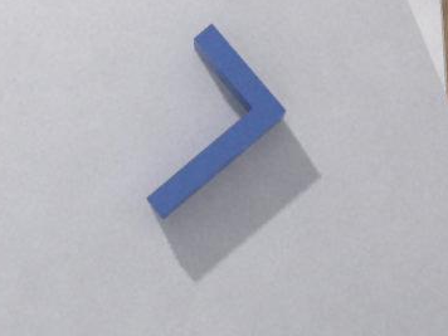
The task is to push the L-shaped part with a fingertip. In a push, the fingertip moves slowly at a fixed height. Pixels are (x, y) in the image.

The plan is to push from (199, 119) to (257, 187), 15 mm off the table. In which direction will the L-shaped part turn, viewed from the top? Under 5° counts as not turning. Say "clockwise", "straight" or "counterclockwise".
counterclockwise
